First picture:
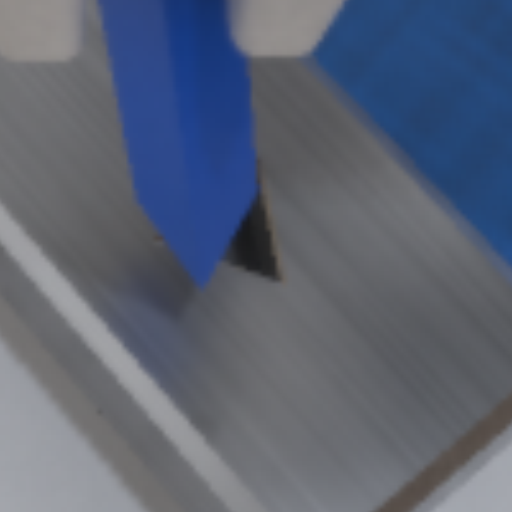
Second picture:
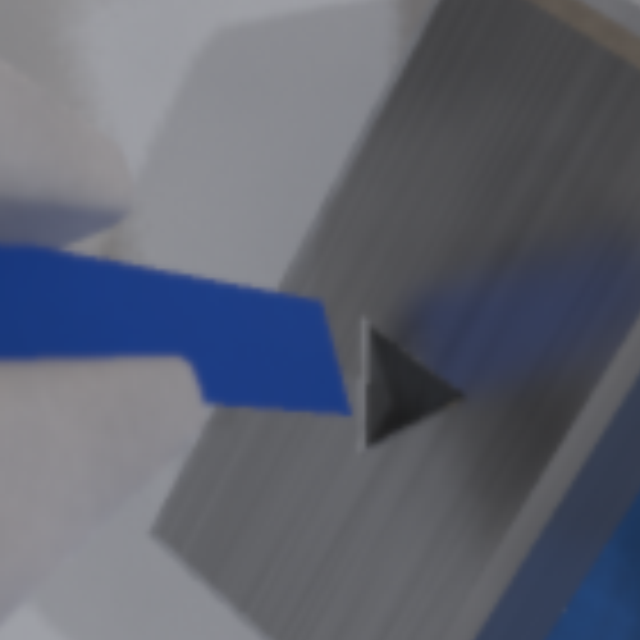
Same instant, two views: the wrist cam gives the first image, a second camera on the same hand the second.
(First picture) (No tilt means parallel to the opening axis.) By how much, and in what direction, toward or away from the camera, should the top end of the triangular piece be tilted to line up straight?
6° toward the camera
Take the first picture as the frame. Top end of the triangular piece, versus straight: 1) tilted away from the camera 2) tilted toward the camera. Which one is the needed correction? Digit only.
2
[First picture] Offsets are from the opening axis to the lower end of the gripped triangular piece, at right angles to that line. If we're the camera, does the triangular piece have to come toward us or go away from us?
away from us
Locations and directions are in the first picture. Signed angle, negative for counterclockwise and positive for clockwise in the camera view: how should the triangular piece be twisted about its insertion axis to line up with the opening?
-37°
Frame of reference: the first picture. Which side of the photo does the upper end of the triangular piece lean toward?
The left.
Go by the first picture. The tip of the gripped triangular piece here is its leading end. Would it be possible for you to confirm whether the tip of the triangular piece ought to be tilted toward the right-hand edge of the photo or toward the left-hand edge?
It ought to be tilted toward the left-hand edge.
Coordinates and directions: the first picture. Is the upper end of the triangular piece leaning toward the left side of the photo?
Yes
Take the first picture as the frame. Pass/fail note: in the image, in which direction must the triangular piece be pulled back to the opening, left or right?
Right
